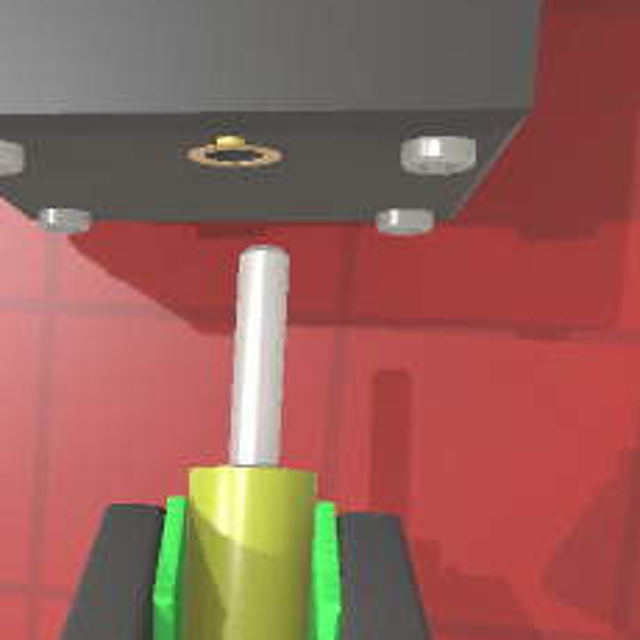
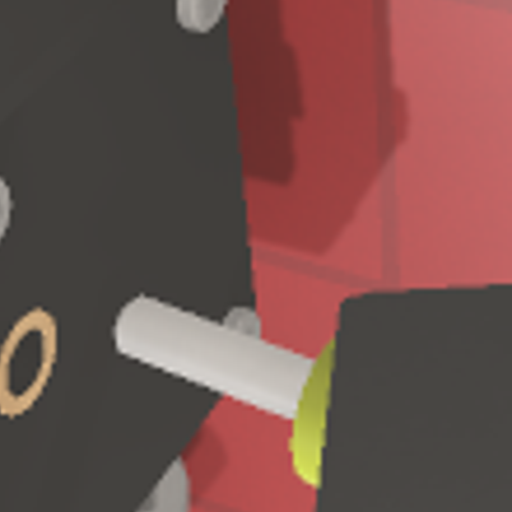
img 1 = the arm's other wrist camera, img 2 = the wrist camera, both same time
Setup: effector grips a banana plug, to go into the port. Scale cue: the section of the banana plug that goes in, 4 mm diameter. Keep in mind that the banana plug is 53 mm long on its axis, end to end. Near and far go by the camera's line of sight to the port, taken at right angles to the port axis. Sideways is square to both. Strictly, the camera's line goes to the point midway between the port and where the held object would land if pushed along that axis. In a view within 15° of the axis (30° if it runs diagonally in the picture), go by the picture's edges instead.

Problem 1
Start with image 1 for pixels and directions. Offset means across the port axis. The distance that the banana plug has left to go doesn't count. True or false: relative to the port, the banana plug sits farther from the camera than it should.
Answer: True
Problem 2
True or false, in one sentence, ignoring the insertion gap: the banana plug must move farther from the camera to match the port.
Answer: False, it must not move farther from the camera.
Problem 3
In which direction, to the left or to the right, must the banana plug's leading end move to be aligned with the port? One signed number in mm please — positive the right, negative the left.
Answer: -2.7
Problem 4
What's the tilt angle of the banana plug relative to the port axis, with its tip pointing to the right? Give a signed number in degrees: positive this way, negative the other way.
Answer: 0
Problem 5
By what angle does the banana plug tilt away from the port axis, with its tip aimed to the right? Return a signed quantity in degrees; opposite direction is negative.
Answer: 0
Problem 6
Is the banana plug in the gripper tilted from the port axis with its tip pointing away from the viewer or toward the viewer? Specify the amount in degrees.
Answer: Away, 7°
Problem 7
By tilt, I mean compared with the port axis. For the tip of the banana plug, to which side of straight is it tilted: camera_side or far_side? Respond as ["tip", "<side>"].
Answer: ["tip", "far_side"]
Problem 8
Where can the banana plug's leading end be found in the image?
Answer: (264, 249)
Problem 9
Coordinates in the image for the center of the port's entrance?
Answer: (234, 155)
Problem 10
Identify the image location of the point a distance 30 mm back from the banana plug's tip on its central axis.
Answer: (245, 618)
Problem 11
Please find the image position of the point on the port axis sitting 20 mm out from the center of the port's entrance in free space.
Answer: (223, 416)
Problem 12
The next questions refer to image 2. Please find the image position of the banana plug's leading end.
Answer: (127, 322)
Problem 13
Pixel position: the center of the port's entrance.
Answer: (25, 362)
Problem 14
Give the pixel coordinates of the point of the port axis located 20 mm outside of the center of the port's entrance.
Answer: (270, 432)
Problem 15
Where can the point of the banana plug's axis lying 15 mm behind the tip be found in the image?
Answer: (299, 388)
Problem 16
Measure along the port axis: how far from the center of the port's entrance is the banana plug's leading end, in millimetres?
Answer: 6.6 mm
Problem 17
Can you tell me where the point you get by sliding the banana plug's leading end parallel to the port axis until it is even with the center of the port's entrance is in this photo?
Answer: (50, 301)
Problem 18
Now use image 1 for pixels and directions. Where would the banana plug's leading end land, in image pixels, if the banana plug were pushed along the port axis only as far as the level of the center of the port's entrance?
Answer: (268, 165)
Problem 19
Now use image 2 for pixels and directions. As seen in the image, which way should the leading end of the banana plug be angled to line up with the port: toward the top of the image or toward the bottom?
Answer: bottom
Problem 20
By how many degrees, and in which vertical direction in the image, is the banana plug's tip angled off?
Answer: 5° up
